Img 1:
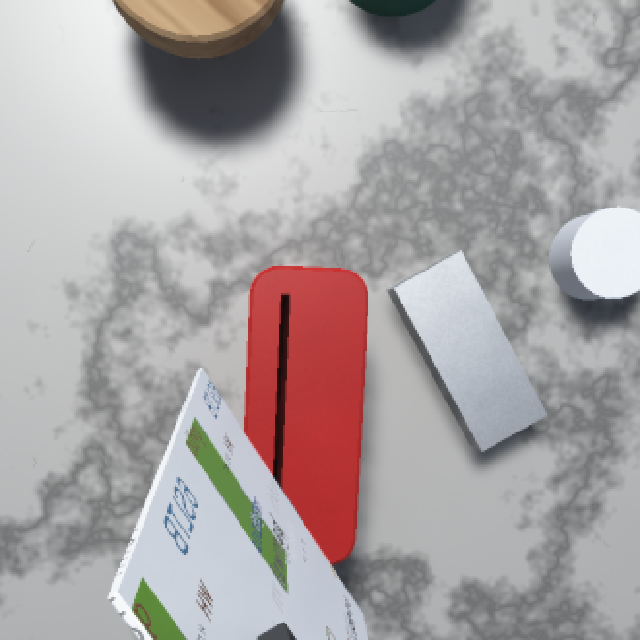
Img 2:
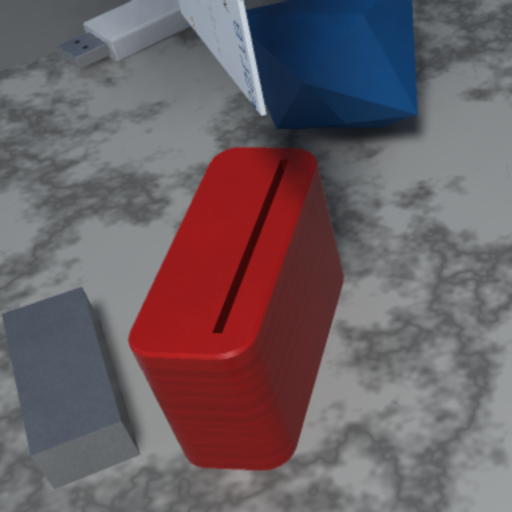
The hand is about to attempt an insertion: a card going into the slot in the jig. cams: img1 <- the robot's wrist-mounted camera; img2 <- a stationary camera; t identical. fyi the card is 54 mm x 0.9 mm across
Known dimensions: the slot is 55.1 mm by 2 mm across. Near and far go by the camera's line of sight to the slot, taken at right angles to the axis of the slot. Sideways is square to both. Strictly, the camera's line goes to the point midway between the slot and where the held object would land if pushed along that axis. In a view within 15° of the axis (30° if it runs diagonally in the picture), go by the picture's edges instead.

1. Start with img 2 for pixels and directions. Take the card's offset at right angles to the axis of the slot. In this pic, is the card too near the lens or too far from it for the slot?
Too far
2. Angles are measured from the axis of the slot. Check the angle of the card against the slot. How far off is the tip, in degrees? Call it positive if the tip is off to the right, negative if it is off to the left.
-4°
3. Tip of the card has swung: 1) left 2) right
1
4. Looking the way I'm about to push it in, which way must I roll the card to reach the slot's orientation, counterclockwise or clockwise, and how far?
Clockwise, 34°.
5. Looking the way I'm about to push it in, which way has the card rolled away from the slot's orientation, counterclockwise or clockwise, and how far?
Counterclockwise, 34°.
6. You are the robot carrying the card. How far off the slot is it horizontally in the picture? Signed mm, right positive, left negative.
+4.1 mm
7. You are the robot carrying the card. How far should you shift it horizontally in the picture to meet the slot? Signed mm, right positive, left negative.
-4.1 mm
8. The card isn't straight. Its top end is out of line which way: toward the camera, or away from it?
away
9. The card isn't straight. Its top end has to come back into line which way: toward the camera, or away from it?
toward
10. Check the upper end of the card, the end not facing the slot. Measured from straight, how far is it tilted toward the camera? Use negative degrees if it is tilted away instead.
-7°
